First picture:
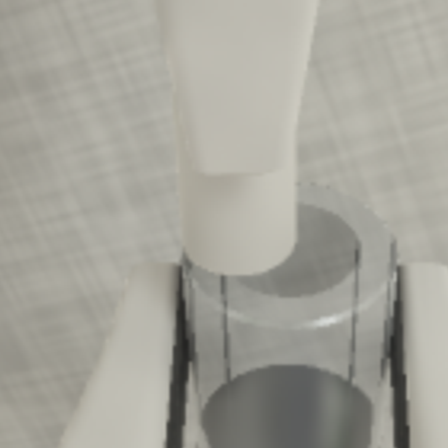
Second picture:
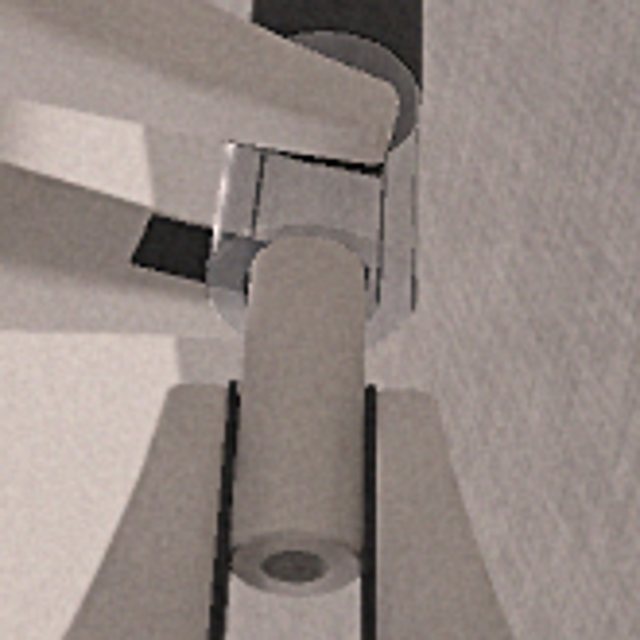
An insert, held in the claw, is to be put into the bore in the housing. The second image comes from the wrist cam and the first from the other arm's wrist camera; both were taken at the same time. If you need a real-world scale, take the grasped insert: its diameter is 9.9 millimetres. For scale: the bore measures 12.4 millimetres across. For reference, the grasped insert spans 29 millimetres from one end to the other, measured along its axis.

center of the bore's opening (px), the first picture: (289, 248)
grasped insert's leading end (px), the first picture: (238, 238)
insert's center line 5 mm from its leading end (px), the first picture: (237, 192)
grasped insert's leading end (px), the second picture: (307, 274)
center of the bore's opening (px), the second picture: (311, 294)
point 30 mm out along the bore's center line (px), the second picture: (282, 588)
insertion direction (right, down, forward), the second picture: [0.07, -0.60, 0.80]
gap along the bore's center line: 1.6 mm
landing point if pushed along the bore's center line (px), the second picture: (308, 260)
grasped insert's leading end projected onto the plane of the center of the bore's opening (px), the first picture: (239, 251)
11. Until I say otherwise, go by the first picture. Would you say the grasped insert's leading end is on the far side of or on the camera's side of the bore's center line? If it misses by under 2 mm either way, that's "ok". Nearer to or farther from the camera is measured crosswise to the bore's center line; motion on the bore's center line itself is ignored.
ok
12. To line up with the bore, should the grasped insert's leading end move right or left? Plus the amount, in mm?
right, 4.5 mm
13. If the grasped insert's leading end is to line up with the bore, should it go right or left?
right
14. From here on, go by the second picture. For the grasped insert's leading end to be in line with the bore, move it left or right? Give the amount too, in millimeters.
right, 0.5 mm
